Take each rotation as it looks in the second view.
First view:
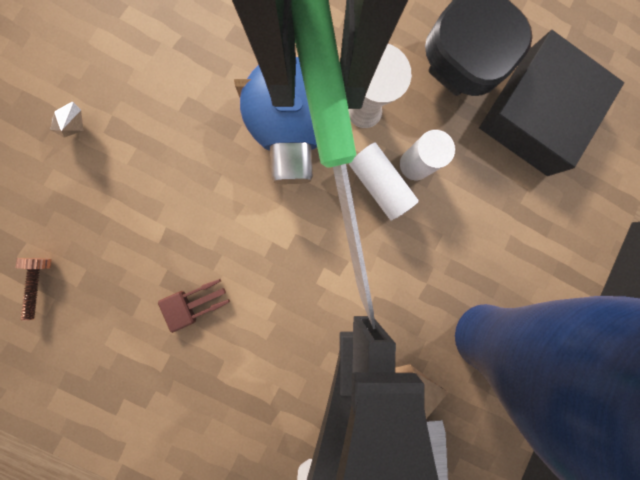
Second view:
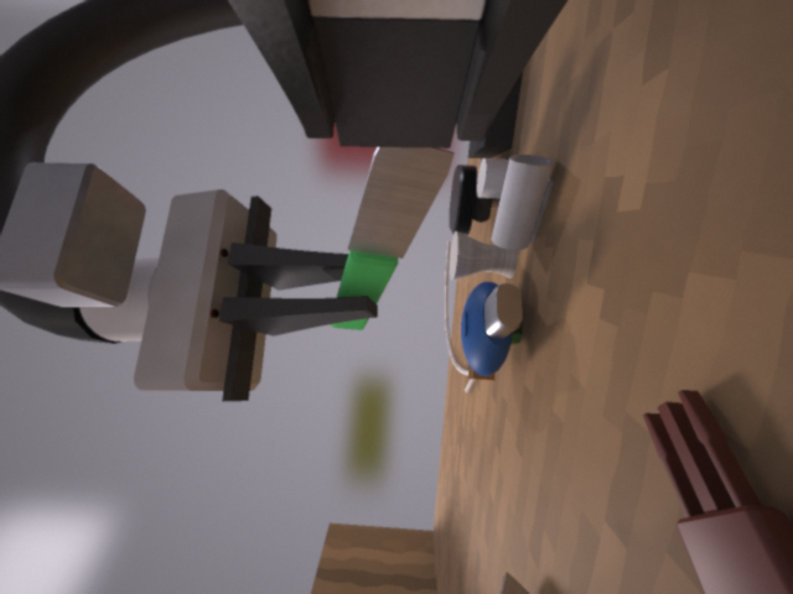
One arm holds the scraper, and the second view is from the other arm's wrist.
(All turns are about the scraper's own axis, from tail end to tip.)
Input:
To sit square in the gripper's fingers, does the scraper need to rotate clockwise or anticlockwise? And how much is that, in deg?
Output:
Anticlockwise, 2 deg
